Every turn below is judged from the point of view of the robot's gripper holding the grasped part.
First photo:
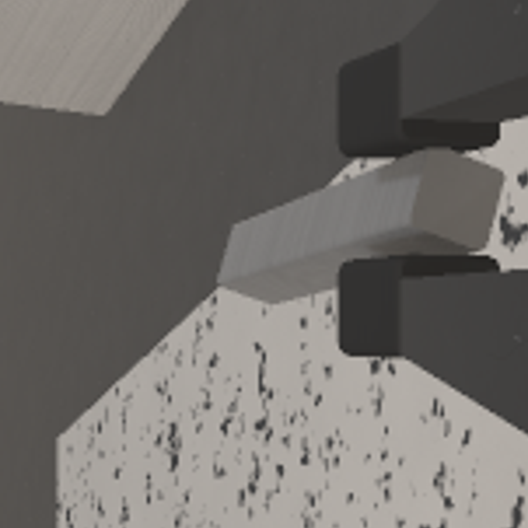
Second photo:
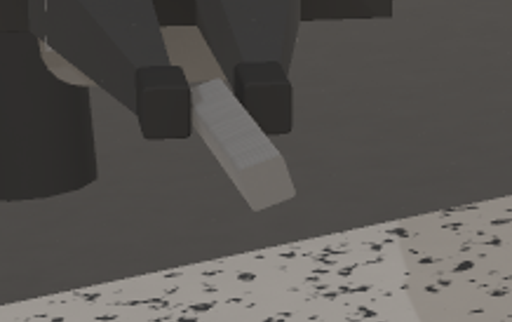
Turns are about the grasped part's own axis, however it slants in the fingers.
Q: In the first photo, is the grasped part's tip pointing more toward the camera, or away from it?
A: away
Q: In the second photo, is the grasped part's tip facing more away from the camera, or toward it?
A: toward
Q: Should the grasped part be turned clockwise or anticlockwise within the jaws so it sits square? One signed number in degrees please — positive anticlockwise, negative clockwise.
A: 18
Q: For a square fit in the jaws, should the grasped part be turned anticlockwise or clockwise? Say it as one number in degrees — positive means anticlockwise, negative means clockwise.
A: 18
